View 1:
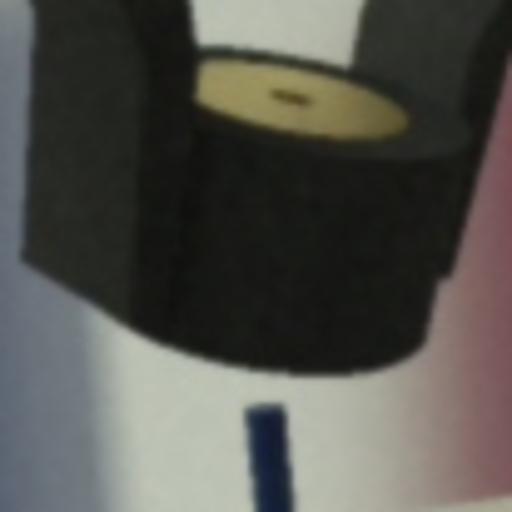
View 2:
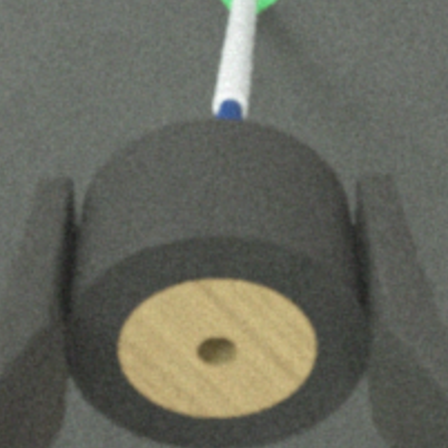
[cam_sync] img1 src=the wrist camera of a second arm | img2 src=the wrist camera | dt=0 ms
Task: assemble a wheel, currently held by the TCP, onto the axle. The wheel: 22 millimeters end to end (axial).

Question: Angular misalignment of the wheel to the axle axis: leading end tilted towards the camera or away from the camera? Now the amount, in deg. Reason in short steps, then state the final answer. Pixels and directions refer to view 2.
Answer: If it were straight, the wheel would be seen about 24° from end-on
It's seen about 42° from end-on
Its tail end leans 42 - 24 = 18° away from the camera, so its leading end points towards the camera
=> Towards, 18°
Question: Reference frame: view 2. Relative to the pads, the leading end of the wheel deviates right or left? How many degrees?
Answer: 0°
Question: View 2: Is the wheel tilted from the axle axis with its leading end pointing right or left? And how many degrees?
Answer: Left, 6°
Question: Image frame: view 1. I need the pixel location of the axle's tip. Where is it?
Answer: (264, 407)
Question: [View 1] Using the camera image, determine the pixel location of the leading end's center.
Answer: (256, 308)
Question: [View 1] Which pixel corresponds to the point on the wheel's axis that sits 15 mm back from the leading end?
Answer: (280, 166)
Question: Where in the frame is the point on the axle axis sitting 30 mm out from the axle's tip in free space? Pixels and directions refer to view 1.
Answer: (235, 109)
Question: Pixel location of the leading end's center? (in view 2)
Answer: (215, 223)
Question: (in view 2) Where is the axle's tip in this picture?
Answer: (218, 193)
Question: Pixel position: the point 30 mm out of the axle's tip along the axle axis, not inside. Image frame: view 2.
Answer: (205, 292)
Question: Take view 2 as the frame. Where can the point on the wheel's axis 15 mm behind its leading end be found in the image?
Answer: (216, 307)
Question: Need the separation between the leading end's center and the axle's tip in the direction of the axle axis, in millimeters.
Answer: 10.2 mm
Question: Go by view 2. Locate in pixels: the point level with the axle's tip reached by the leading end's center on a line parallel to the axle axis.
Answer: (219, 193)
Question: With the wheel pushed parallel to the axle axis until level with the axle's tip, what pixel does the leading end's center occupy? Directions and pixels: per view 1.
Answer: (265, 407)
